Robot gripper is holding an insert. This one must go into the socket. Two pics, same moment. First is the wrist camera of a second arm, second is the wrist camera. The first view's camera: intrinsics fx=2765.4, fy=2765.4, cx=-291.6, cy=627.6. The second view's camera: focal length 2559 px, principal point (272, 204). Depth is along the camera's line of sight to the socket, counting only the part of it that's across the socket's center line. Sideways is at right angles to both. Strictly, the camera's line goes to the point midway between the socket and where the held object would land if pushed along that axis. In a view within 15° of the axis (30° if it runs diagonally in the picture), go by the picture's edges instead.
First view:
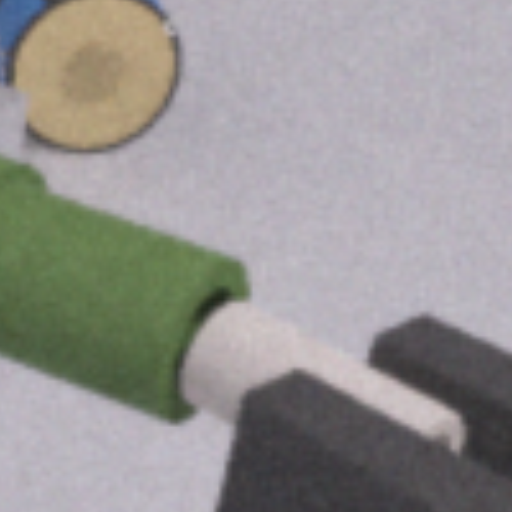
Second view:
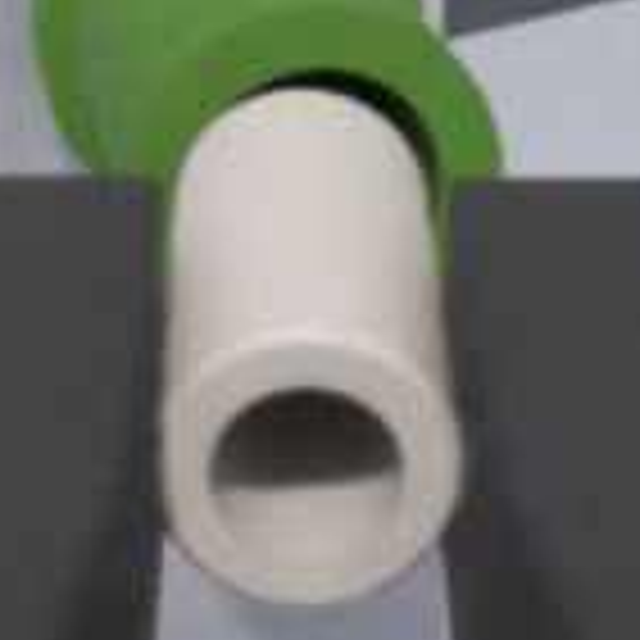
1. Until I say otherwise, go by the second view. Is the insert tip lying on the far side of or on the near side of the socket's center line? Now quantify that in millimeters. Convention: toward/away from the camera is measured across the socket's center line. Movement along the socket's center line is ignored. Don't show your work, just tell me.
1 mm to the near side
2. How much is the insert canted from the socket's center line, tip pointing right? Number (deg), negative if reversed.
10
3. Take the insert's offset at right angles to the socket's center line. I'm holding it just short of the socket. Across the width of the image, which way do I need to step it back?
To the right.
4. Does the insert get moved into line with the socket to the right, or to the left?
right
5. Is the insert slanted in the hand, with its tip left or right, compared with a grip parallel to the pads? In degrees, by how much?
0°
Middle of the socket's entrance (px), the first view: (204, 342)
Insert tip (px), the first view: (219, 353)
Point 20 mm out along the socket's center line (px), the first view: (375, 406)
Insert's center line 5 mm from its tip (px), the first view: (256, 373)
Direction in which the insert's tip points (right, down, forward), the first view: [-0.67, -0.48, 0.57]
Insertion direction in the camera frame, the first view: [-0.78, -0.38, 0.49]
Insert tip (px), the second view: (300, 208)
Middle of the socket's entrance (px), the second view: (317, 190)
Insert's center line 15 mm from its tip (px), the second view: (303, 342)
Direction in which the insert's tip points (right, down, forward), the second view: [0.00, -0.37, 0.93]
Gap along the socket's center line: 2 mm
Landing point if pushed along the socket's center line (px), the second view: (291, 191)
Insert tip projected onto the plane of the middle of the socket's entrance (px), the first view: (198, 345)
